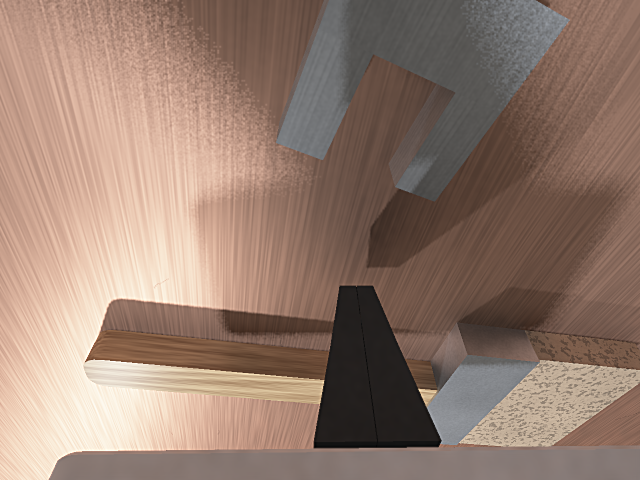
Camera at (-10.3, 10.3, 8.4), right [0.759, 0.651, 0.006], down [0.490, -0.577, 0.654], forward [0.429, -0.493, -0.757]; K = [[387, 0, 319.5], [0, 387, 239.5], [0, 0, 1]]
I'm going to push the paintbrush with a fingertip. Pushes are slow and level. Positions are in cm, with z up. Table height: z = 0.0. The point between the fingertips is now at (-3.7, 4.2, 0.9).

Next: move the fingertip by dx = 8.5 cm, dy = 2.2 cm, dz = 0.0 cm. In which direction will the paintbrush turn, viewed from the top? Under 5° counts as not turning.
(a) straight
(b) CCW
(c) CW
c

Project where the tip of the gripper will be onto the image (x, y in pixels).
(563, 370)

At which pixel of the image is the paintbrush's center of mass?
(428, 388)

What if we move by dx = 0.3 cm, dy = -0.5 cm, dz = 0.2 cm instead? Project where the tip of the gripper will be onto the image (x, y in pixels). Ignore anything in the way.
(349, 319)

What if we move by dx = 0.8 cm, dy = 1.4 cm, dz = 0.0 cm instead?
(408, 289)
